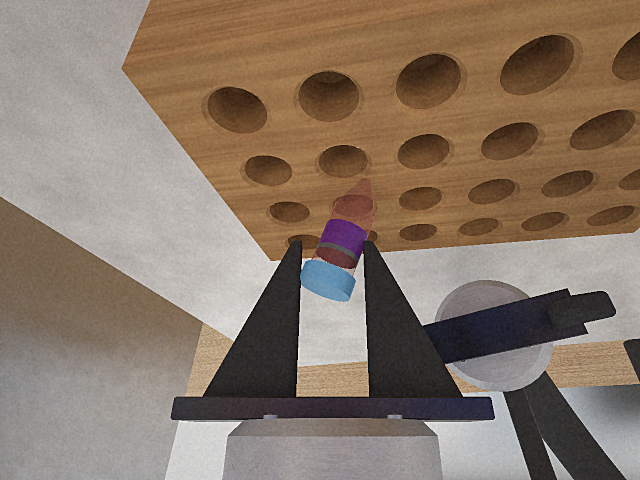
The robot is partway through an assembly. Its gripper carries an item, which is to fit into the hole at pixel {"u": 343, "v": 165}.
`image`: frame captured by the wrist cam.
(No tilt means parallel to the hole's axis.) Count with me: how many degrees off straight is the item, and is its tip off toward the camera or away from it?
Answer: 3 degrees, toward the camera.
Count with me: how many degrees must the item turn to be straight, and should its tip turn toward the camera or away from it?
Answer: 3 degrees, away from the camera.
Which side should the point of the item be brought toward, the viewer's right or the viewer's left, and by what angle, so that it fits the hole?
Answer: The viewer's left, 21°
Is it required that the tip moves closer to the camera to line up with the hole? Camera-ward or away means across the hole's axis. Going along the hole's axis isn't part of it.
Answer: Yes
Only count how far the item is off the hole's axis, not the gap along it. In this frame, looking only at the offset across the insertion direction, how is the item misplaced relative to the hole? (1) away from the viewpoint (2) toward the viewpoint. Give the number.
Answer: 1
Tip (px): (366, 181)
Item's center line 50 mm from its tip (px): (323, 289)
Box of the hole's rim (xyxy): [318, 148, 367, 181]
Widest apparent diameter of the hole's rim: 49 px
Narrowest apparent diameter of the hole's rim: 33 px
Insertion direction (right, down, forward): [0.00, -0.88, 0.47]
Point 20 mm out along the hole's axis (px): (344, 206)
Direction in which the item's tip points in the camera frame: [0.35, -0.86, 0.37]
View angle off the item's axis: 57 degrees
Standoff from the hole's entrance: 3 mm
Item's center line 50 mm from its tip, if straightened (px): (372, 295)
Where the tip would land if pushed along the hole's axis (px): (366, 176)
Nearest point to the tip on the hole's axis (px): (343, 170)
